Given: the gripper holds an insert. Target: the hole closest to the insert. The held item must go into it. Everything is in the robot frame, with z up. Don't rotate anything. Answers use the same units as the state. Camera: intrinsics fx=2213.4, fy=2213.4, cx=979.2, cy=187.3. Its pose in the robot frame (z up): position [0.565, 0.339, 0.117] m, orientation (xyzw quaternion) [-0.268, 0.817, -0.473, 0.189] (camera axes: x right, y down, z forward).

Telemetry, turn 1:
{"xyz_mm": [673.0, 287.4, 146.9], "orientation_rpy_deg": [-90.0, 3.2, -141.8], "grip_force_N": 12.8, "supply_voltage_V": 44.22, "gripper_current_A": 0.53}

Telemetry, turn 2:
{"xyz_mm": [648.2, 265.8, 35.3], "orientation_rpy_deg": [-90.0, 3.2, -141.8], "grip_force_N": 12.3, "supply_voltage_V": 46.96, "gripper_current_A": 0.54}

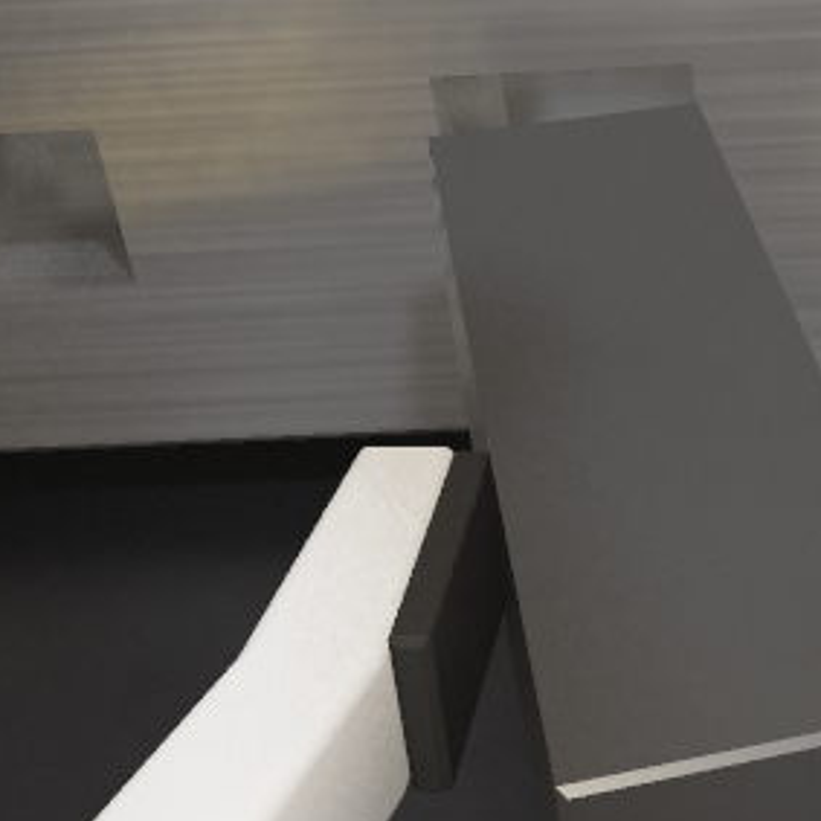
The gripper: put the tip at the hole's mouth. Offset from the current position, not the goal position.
[6.0, -5.8, -0.1]

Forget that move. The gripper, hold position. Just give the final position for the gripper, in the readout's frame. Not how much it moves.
[648.2, 265.8, 35.3]

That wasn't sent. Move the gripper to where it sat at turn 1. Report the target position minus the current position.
[24.8, 21.6, 111.6]
